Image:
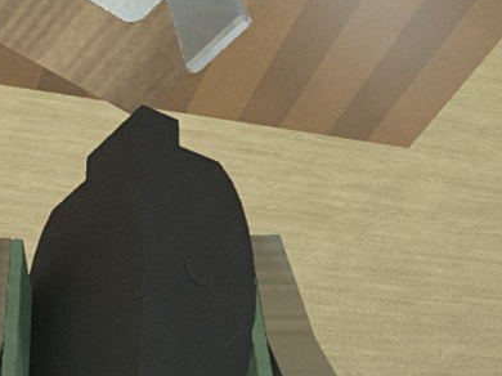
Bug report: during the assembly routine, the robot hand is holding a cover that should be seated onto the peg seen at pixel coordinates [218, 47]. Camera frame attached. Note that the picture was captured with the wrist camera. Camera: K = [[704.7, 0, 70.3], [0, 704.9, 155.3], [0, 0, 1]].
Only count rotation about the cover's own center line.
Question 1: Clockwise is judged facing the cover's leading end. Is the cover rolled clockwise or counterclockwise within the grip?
Counterclockwise
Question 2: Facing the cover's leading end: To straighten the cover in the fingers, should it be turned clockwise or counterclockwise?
Clockwise
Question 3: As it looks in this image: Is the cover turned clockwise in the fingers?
Yes
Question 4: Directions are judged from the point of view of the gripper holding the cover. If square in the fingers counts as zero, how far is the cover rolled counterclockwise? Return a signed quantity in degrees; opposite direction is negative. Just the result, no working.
-31.2
